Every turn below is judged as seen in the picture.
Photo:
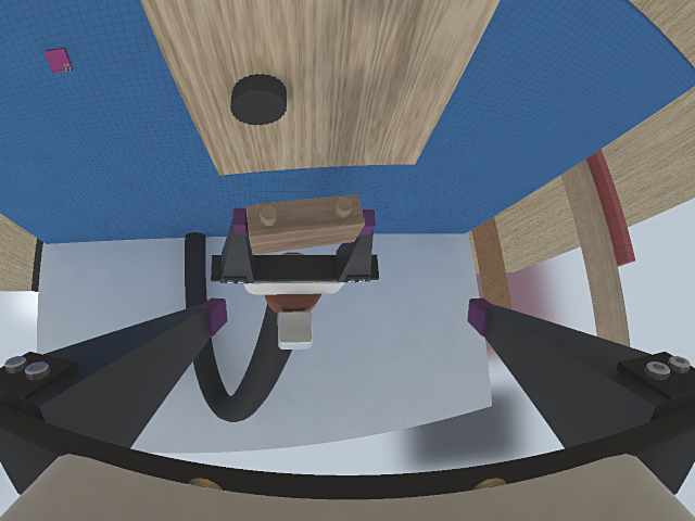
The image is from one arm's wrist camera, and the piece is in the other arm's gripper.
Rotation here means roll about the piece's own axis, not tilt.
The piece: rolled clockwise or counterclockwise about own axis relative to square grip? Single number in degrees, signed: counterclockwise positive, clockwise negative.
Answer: 8
